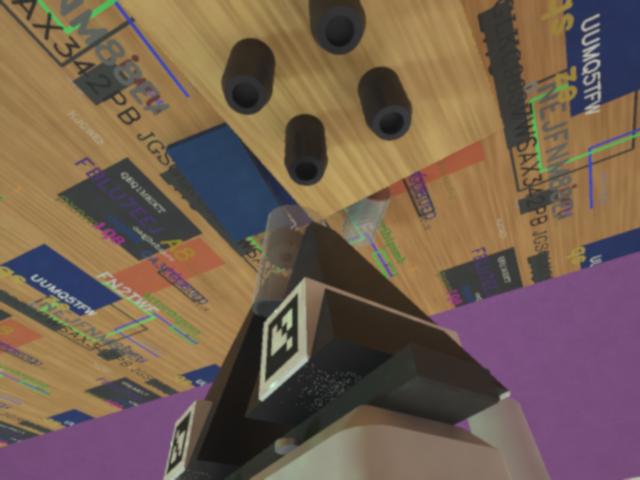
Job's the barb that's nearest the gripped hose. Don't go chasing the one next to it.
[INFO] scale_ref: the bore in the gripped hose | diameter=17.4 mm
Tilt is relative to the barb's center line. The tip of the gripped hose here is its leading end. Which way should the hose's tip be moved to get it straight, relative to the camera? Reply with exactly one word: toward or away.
away
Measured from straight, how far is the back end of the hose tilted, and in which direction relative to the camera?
14.6°, away from the camera
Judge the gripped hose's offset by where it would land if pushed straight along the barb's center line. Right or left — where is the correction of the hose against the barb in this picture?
Right
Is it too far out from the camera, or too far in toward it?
Too far out from the camera, 8.1 mm.
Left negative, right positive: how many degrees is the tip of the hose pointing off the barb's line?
7.2°
